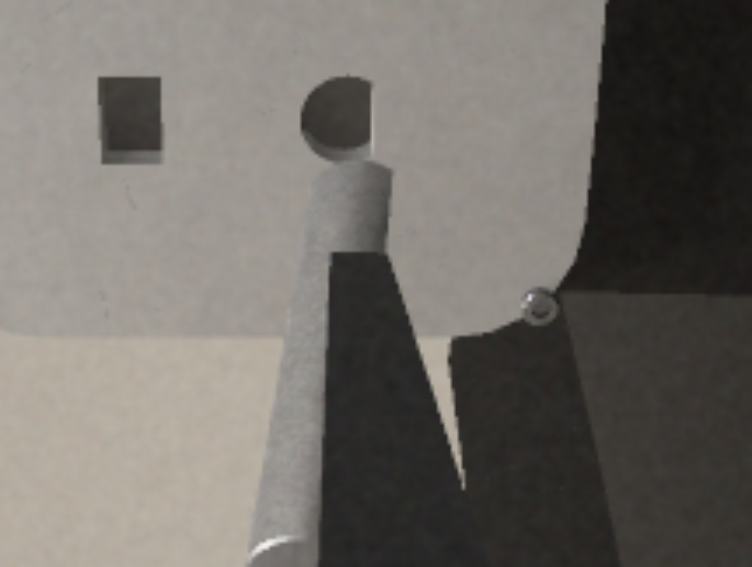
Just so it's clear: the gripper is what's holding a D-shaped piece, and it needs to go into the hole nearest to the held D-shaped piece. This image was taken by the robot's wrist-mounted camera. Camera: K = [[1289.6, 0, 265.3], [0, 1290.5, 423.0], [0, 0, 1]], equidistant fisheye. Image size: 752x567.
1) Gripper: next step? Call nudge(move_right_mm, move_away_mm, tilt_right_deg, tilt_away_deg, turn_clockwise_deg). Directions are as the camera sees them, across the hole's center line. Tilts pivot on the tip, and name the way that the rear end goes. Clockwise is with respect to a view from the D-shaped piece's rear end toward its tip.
nudge(0.1, 0.8, 11, -16, -1)

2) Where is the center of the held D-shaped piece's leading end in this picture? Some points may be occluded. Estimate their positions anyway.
(360,199)

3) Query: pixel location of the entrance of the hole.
(346,120)

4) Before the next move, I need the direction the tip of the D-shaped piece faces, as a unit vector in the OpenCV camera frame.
[0.13, -0.75, 0.65]

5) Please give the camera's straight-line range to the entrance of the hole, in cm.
17.5 cm

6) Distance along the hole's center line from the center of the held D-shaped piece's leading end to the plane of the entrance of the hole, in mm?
32 mm

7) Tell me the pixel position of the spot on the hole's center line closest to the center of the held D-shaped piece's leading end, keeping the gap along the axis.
(363,206)

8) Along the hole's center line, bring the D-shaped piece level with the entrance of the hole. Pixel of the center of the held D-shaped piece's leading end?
(344,115)
